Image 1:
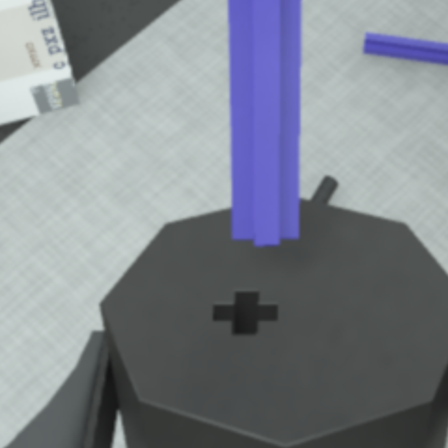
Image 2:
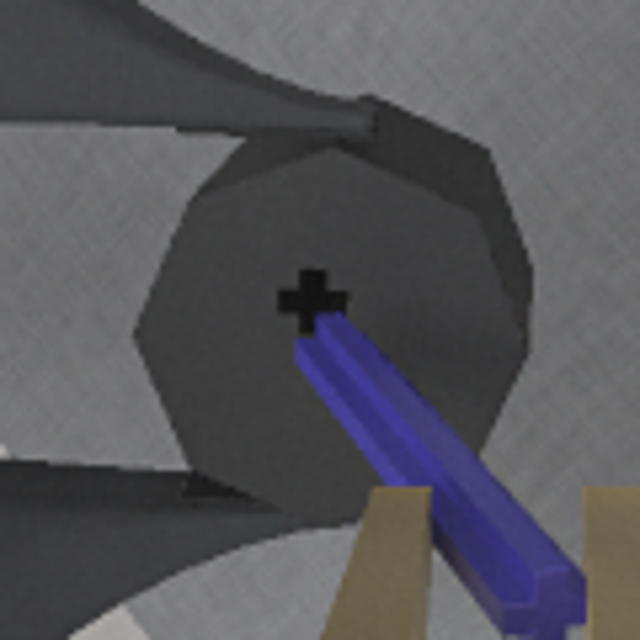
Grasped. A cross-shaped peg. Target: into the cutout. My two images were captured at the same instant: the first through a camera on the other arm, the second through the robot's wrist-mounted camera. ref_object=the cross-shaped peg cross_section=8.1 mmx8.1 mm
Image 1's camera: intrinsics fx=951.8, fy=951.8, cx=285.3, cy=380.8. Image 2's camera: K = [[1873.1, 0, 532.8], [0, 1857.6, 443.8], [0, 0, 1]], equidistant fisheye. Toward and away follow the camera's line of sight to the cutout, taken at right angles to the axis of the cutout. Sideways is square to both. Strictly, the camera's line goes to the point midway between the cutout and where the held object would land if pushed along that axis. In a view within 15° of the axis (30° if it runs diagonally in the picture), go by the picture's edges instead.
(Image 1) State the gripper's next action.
Swing the cross-shaped peg's tail end 20° nearer to the camera, pivoting on its tip. Twist it 4° clockwise, as seen from its tail end. Shift the cross-shaped peg 2.8 mm to the left and 3.1 mm nearer to the camera. Then slide it straight in.
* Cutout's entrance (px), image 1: (245, 311)
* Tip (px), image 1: (265, 236)
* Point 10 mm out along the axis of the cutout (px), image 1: (242, 250)
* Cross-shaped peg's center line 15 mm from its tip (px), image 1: (264, 113)
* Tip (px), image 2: (330, 347)
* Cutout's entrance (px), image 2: (313, 302)
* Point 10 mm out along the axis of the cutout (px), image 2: (302, 324)
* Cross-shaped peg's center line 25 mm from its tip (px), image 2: (386, 415)
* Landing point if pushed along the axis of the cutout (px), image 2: (339, 324)
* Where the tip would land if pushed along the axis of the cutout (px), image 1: (266, 295)

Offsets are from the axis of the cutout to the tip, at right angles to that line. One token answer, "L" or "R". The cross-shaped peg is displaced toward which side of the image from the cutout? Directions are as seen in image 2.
R

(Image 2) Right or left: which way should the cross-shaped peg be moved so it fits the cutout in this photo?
left
